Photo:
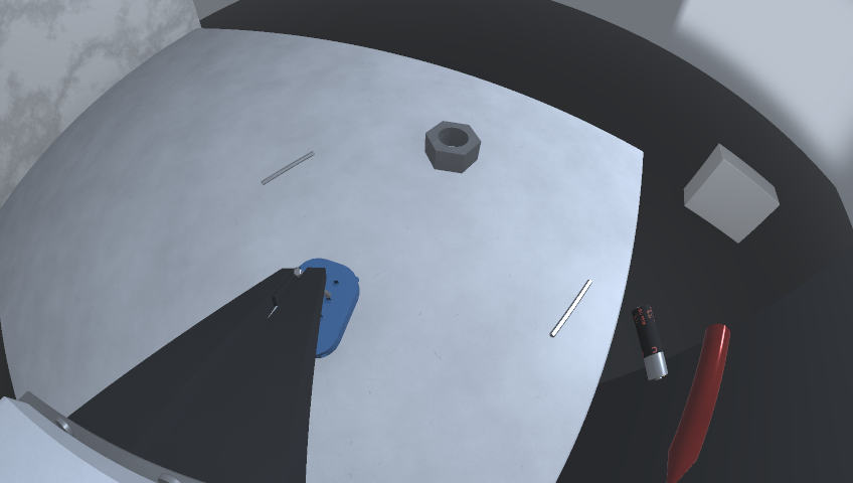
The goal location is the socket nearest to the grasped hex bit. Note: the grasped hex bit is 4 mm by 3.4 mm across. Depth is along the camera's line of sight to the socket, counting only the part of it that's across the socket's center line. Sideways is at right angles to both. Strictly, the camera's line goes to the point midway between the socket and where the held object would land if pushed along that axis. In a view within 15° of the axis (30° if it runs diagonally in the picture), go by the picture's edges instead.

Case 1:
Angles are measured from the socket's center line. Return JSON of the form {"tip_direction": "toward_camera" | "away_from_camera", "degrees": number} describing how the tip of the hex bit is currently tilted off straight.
{"tip_direction": "away_from_camera", "degrees": 8}
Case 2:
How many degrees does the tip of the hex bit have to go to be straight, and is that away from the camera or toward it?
8°, toward the camera
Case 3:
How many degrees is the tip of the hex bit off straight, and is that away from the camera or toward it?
8°, away from the camera
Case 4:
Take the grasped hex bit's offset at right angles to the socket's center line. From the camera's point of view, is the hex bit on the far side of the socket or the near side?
The far side
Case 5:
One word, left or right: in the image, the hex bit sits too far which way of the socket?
right
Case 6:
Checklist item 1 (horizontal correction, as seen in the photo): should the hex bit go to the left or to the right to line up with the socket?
Left
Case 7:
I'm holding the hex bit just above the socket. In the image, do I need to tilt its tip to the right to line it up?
No
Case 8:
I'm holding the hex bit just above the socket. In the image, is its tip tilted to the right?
Yes
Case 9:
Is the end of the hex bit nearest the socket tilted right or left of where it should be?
right
